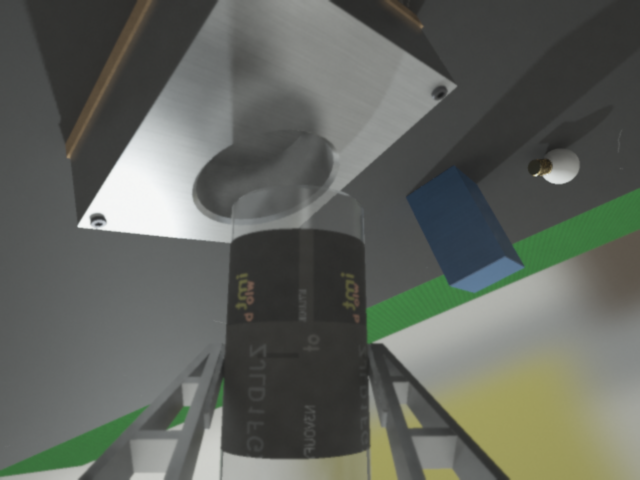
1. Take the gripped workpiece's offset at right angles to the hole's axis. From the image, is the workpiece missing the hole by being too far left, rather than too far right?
No

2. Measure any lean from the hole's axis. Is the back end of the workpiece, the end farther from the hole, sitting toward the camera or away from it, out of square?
Away from it

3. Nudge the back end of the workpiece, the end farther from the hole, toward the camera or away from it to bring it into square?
Toward the camera

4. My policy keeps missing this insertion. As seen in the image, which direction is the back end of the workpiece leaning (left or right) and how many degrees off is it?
Left, 19.1 degrees
